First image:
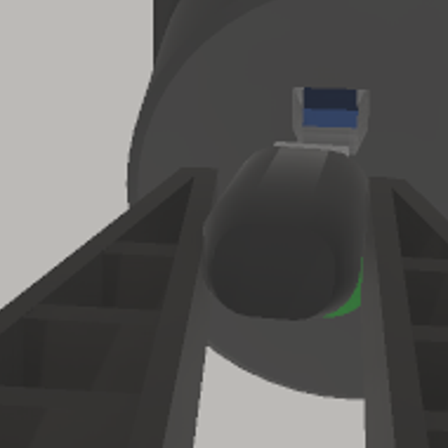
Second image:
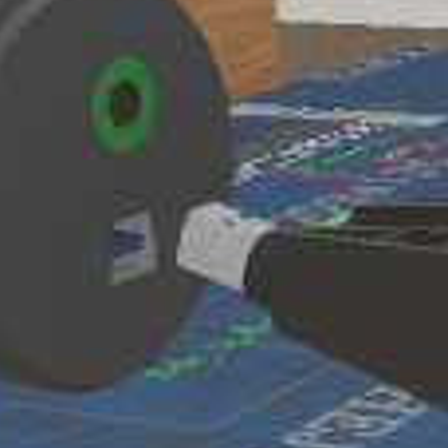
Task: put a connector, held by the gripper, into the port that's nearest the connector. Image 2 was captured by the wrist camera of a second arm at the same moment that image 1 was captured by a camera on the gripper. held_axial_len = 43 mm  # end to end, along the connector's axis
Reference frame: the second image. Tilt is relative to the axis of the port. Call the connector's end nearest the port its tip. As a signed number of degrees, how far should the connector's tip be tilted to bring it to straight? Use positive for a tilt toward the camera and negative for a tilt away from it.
-8°
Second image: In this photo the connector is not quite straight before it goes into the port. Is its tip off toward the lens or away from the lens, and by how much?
Toward the lens, 8°
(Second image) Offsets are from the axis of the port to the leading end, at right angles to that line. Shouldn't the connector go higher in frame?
No
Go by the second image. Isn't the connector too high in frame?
Yes
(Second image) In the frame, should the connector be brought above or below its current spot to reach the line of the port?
Below
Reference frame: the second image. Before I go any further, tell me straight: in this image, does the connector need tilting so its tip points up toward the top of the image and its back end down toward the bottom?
No
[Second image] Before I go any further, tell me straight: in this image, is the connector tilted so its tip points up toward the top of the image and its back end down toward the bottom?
Yes
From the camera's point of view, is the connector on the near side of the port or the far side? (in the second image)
The far side.
